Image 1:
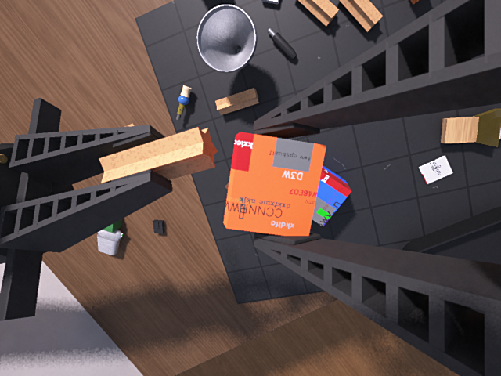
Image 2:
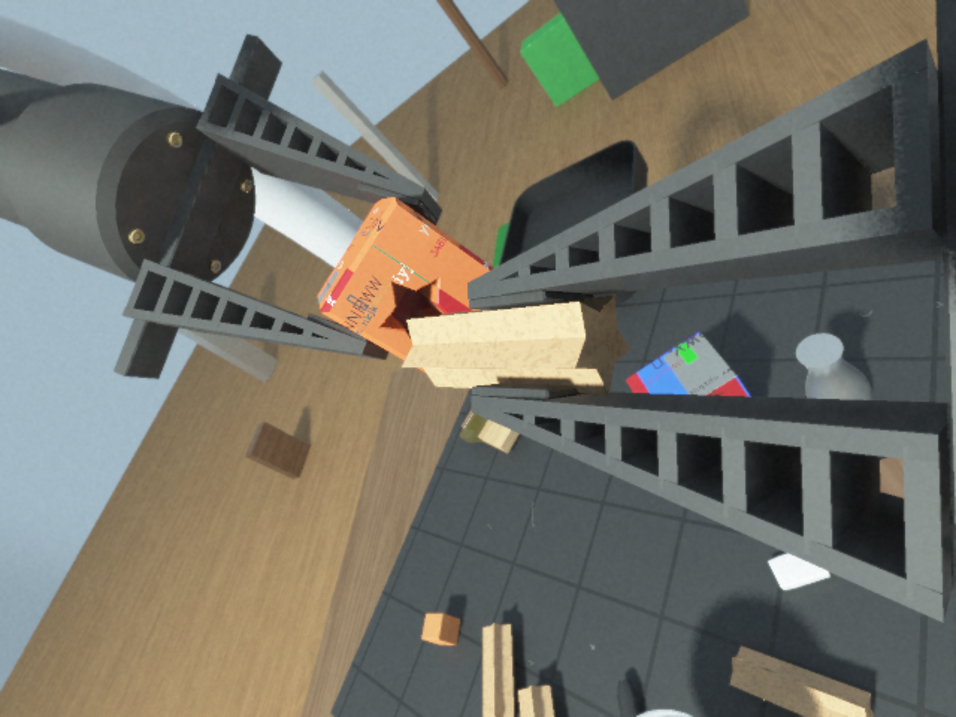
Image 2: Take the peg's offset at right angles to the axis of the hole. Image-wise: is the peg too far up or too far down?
Too far down
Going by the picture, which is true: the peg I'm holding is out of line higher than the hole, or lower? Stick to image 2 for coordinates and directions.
lower
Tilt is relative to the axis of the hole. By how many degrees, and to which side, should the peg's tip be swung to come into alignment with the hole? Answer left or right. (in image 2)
26 degrees, right
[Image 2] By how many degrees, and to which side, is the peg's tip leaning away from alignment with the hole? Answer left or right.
26 degrees, left
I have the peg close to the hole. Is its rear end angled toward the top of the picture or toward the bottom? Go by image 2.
Top
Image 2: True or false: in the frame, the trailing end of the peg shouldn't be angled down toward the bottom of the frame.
False
